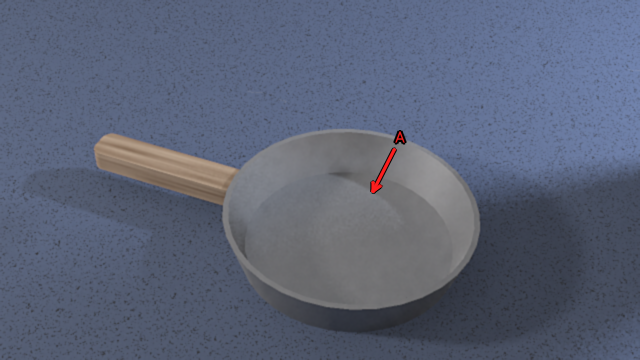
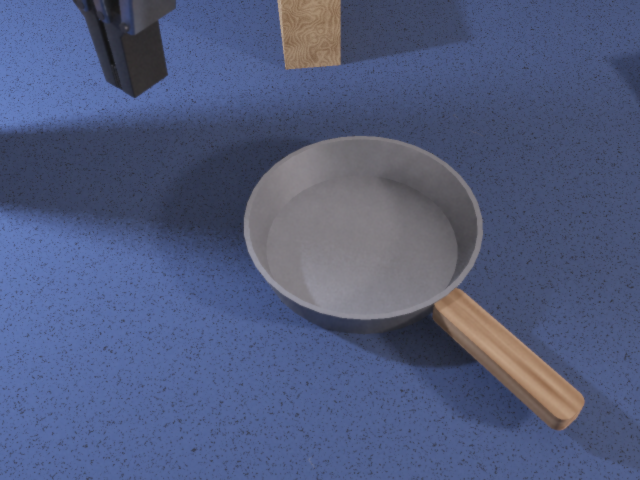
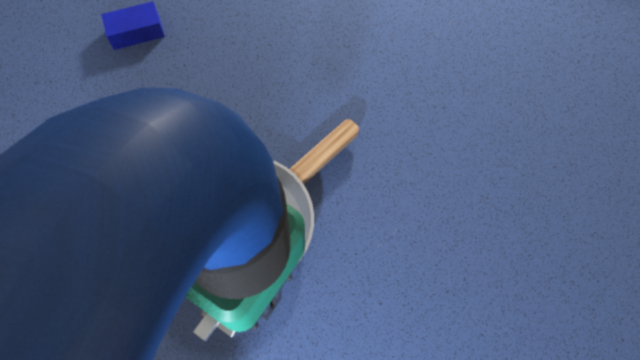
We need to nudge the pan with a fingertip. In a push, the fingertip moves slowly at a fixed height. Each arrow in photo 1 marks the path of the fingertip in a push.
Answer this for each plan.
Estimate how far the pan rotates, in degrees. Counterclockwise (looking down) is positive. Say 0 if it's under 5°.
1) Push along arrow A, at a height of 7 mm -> 0
